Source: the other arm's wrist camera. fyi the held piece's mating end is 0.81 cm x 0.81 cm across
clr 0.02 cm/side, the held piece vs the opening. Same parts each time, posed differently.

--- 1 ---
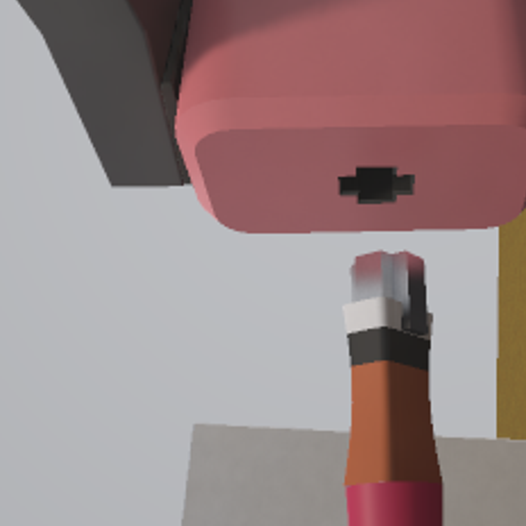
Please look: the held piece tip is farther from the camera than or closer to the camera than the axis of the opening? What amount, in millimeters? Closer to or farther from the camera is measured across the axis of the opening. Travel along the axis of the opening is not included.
3.7 mm farther
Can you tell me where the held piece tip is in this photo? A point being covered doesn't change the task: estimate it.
(387, 261)
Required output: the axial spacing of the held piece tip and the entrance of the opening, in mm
8.2

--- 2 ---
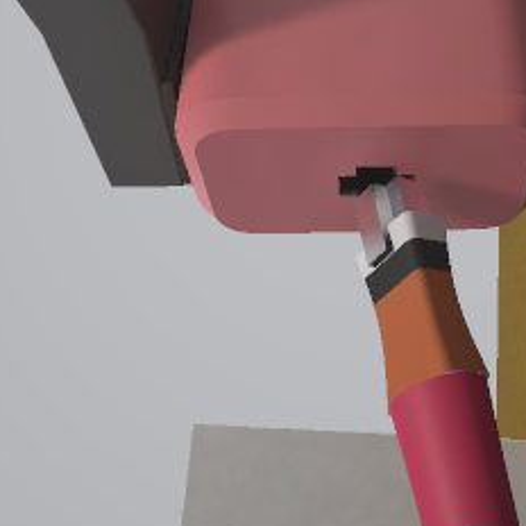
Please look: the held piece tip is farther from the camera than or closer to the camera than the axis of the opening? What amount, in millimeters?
0.2 mm closer
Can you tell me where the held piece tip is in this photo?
(389, 196)
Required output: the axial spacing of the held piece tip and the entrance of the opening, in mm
1.6
